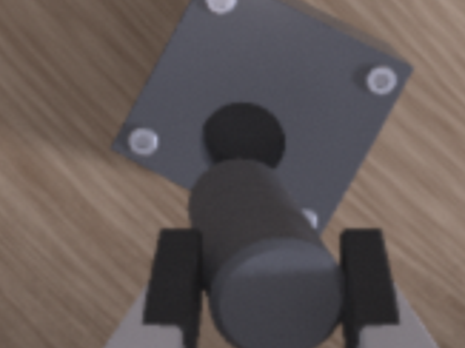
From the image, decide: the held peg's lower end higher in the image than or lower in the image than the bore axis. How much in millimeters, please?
lower, 3 mm
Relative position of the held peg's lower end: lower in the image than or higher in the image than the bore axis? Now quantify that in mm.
lower, 3 mm
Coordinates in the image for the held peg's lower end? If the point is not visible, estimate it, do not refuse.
[238, 205]
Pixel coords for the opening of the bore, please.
[242, 143]
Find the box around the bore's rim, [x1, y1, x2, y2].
[199, 102, 285, 182]
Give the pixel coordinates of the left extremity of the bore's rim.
[199, 142]
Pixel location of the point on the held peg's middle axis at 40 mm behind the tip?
[272, 285]
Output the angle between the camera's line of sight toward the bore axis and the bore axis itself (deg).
13.3°
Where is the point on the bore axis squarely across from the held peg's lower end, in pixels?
[236, 187]
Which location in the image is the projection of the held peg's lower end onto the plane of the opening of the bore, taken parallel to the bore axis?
[244, 158]
